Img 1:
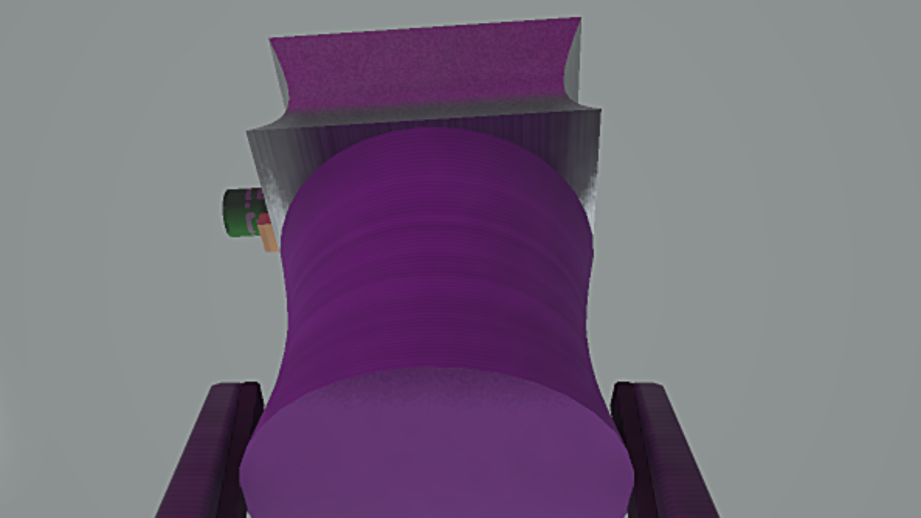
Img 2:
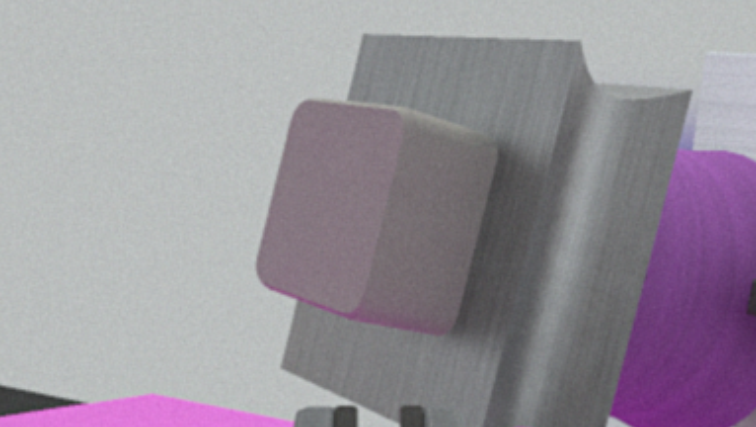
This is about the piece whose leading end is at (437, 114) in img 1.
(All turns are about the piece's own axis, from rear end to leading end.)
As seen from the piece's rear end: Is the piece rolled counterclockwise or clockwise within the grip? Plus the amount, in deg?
4.3 degrees counterclockwise

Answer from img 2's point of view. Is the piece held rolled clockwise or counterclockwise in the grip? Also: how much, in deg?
4.3 degrees clockwise

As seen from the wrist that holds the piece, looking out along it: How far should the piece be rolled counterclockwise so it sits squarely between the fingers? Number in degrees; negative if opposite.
-4.3
